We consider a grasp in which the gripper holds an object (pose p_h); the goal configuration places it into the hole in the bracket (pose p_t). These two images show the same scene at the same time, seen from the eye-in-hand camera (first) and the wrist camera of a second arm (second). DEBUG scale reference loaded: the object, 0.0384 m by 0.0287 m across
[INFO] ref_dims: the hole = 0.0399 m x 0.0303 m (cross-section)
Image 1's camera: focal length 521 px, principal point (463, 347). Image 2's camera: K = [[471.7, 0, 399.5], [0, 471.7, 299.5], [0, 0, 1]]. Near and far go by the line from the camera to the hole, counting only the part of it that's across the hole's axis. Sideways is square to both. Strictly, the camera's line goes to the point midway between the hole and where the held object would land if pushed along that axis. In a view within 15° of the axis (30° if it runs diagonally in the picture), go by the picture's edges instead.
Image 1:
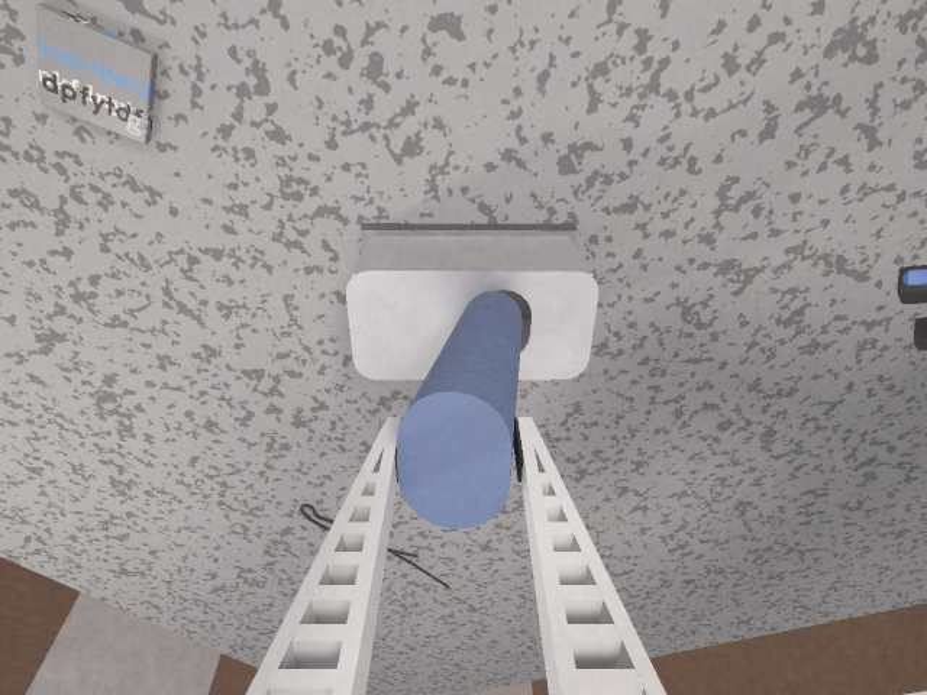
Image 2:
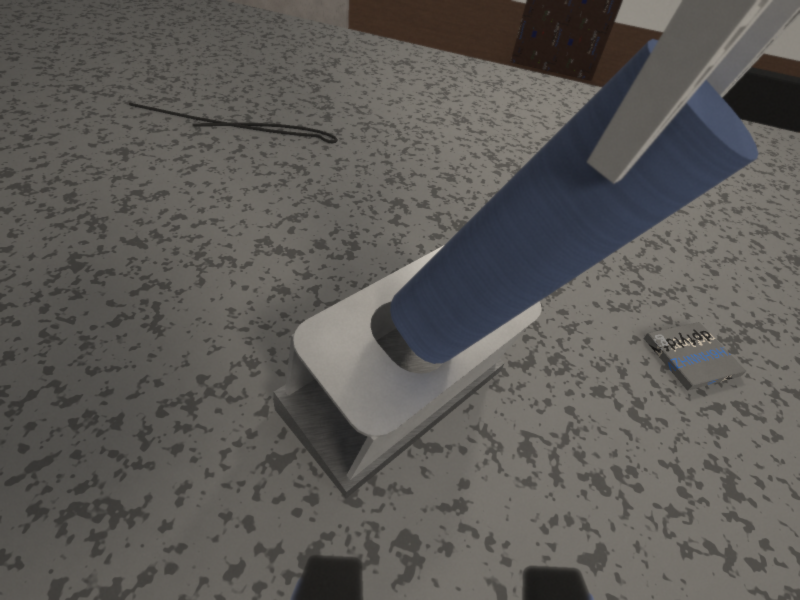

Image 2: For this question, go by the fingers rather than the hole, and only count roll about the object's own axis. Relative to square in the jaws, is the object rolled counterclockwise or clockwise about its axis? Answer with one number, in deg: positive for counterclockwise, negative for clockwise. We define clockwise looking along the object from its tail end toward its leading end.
-1
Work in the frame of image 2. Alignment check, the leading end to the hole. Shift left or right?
Left
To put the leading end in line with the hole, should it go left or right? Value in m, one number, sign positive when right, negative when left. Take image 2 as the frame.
-0.004
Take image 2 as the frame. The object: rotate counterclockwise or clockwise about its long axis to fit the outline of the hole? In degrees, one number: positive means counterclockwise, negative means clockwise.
0
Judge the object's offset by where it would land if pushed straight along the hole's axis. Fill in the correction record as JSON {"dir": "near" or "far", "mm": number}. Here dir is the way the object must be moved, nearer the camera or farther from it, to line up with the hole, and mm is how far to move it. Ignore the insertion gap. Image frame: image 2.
{"dir": "near", "mm": 4}
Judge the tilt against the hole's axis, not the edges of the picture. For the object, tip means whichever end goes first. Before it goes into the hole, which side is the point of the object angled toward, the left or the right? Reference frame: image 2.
It's angled toward the left.
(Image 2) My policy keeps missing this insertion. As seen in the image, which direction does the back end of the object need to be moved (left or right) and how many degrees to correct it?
Left, 15 degrees
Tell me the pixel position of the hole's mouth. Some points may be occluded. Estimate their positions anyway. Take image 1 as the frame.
(501, 326)
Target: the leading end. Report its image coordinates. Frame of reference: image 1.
(492, 329)
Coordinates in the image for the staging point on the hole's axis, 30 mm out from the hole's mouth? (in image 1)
(506, 356)
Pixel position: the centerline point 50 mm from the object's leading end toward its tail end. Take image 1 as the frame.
(482, 361)
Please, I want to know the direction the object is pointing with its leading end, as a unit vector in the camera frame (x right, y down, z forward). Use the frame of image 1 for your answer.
[0.13, -0.28, 0.95]
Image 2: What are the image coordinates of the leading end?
(424, 324)
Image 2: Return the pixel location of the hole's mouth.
(409, 335)
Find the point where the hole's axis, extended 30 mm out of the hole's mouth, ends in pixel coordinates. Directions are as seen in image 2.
(428, 298)
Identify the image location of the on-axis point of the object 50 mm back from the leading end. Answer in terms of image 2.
(493, 268)
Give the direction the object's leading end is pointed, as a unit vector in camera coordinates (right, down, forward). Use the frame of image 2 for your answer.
[-0.47, 0.46, 0.75]
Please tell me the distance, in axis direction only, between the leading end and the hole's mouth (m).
0.008 m
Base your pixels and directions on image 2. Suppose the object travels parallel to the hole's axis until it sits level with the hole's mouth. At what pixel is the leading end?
(420, 333)
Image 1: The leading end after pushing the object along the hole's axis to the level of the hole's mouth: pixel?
(491, 323)
